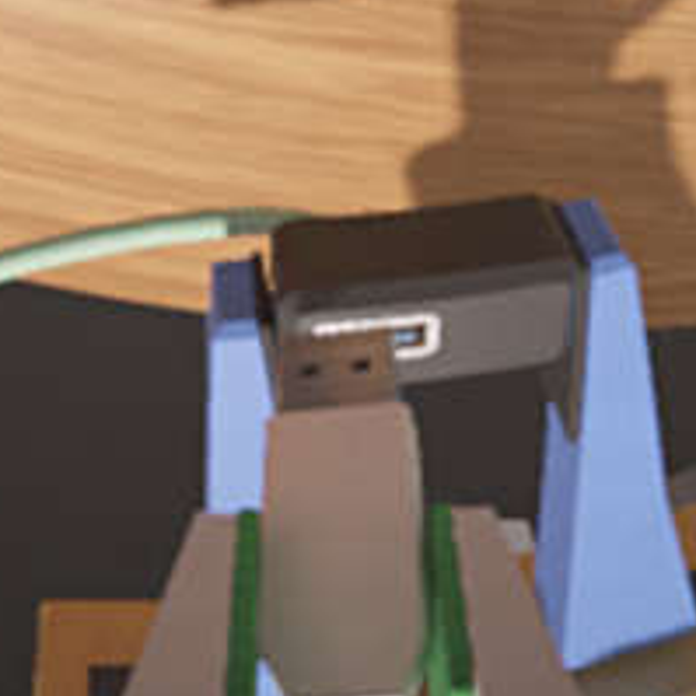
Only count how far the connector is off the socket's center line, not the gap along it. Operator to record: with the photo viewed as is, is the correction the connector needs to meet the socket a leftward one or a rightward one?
Rightward
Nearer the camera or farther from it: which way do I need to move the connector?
Farther from it.
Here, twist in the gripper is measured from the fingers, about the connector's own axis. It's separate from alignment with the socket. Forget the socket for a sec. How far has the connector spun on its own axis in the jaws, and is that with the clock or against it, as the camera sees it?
11 degrees against the clock
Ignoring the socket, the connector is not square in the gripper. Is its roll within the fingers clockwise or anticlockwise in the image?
Anticlockwise
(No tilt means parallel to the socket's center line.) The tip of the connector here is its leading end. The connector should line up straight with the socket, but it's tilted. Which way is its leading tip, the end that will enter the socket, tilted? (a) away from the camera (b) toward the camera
b
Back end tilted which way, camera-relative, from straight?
Away from the camera.
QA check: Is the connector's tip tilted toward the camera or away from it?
The tip is tilted 6° toward the camera.
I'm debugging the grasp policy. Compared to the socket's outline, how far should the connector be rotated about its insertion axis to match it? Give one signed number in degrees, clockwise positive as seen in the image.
11°
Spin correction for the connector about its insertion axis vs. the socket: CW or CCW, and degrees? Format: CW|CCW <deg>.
CW 11
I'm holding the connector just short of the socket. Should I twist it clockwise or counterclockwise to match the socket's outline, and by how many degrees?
Clockwise, 11 degrees.
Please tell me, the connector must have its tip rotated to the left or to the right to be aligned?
To the left.
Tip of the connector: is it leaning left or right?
Right.
